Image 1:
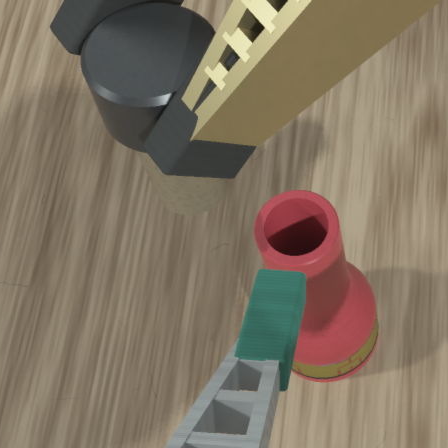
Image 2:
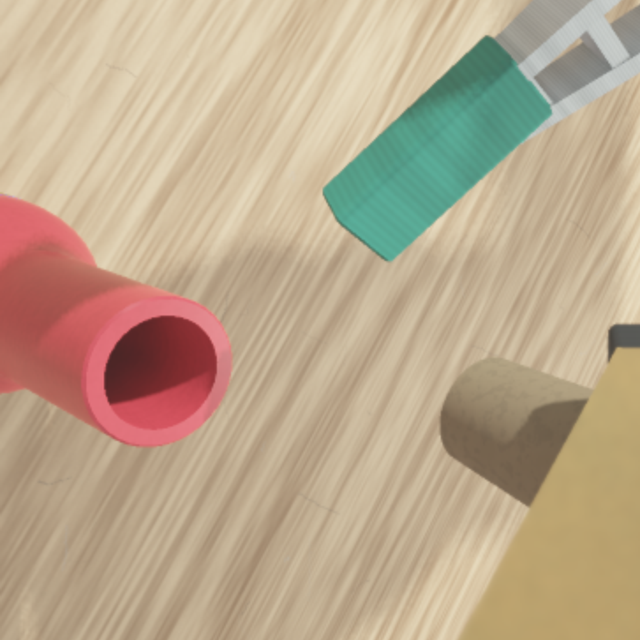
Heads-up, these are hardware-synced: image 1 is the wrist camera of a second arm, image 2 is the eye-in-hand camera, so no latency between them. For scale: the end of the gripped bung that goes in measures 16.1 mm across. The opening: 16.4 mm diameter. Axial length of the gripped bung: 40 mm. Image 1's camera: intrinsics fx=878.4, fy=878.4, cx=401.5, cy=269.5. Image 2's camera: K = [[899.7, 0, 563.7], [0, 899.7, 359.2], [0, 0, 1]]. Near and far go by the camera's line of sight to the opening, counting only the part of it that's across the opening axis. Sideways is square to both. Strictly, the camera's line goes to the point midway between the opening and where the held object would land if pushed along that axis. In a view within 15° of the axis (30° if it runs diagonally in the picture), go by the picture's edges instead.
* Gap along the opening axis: 43 mm

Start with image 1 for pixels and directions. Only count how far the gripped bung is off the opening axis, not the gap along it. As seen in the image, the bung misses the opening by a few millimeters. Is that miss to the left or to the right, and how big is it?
To the left, 18 mm

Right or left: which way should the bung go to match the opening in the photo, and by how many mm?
Right, 18 mm

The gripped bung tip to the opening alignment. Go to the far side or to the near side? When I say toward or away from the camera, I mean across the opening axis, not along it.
Far side

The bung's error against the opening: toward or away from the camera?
Toward
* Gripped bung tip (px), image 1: (192, 185)
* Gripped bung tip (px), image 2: (483, 410)

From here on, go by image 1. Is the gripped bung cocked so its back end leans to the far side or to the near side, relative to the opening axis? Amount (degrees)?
Far side, 4 deg

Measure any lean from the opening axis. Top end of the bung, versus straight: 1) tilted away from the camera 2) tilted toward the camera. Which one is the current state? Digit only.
1
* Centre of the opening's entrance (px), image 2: (163, 373)
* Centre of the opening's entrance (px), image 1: (296, 226)
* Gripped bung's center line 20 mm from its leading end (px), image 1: (172, 123)
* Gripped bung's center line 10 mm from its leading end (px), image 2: (538, 437)

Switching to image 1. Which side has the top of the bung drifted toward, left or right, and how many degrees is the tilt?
Right, 4°

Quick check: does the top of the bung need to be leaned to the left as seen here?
Yes.
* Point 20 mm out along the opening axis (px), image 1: (285, 188)
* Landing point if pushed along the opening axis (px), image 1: (233, 270)
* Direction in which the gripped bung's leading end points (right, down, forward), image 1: [-0.03, 0.48, 0.88]
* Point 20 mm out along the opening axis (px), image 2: (245, 410)
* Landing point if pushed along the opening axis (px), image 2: (281, 337)

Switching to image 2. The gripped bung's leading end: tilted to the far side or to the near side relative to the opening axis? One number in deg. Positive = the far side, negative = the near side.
3

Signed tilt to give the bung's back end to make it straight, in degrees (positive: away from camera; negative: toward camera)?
+3°
